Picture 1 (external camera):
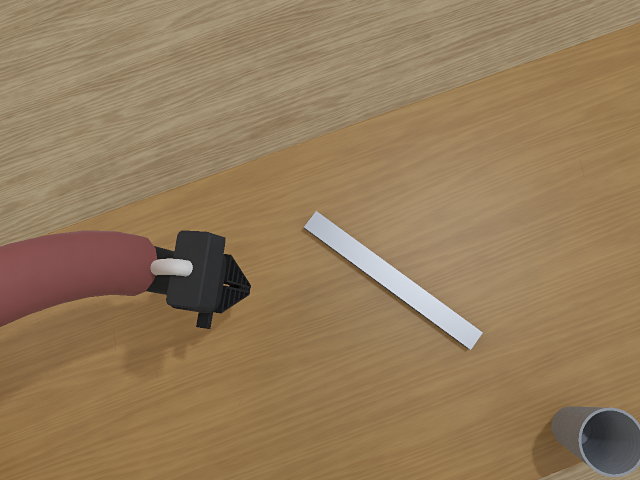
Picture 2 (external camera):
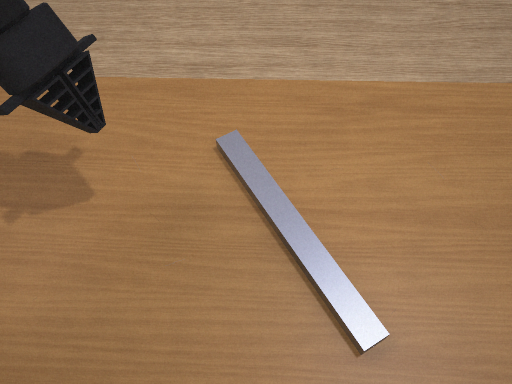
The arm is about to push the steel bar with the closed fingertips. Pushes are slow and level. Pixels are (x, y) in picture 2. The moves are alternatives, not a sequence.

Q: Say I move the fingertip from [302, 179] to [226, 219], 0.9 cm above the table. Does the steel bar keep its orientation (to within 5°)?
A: No.

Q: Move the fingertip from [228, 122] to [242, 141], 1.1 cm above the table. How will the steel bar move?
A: It slides along with almost no turn.

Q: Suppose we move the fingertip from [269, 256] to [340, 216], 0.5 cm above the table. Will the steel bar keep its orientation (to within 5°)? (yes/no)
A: no

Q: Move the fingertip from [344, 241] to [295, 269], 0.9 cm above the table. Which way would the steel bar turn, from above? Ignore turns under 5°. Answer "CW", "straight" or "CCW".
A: CW

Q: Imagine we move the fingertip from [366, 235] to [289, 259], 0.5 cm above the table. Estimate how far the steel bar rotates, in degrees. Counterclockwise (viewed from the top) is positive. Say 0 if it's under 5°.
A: -23

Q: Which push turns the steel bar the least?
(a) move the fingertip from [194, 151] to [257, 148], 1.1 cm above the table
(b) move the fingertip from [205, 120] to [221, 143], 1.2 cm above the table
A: (b)
